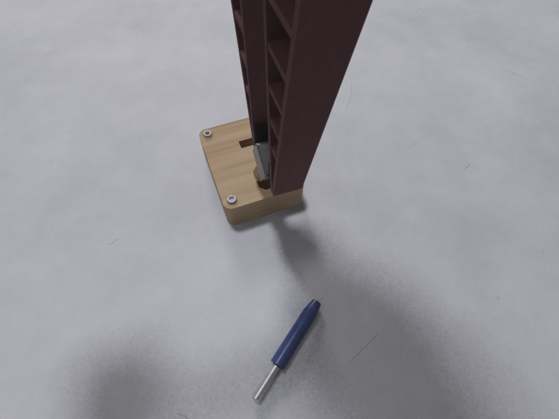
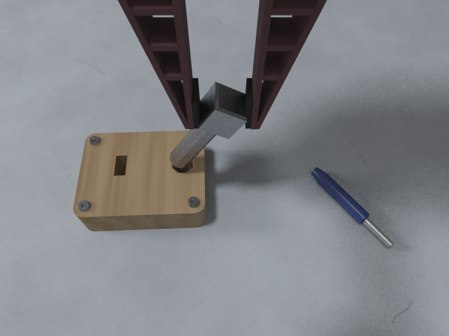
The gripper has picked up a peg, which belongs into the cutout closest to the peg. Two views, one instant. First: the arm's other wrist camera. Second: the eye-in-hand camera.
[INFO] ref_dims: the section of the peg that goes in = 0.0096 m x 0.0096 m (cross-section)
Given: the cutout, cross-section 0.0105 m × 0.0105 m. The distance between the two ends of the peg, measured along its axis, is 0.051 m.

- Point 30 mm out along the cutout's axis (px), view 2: (176, 129)
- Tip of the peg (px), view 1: (261, 172)
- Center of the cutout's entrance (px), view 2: (182, 163)
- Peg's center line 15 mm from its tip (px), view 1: (265, 168)
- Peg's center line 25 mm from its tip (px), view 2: (202, 133)
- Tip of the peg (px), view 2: (178, 159)

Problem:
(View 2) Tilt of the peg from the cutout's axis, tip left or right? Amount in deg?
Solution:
30 degrees left

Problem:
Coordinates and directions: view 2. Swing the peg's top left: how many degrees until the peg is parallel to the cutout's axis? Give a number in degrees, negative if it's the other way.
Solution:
30
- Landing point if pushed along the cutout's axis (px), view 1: (262, 180)
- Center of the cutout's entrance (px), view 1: (266, 181)

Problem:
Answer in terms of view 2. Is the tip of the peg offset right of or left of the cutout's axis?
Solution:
Left

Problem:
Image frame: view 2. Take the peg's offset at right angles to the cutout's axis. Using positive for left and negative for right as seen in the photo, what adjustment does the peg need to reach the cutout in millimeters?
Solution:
-1.6 mm
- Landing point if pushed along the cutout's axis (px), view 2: (180, 166)

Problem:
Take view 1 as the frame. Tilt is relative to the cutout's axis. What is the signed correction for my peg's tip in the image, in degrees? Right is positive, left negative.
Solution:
8°

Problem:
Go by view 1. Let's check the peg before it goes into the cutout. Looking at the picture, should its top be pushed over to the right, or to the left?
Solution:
Left

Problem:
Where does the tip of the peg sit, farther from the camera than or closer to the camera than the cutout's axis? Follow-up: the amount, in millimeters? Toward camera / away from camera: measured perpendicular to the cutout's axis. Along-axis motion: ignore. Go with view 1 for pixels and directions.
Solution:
0.6 mm farther
